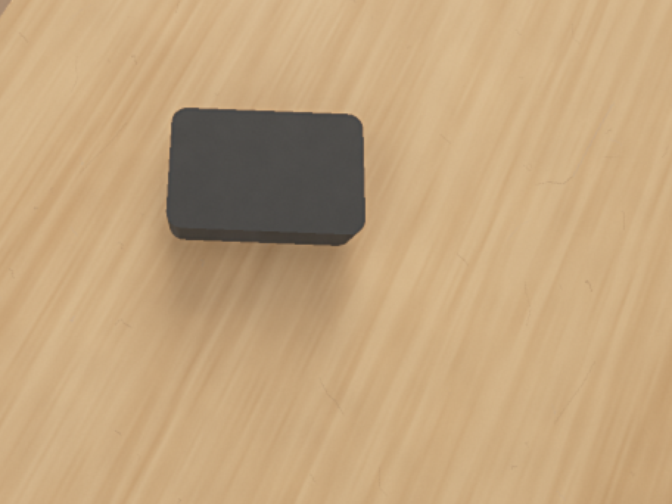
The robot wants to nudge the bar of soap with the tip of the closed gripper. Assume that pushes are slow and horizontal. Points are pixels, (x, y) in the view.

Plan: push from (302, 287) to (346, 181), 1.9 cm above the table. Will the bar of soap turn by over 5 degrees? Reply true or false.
true

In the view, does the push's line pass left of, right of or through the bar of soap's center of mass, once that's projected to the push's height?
Right of it

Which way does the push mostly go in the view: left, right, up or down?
up
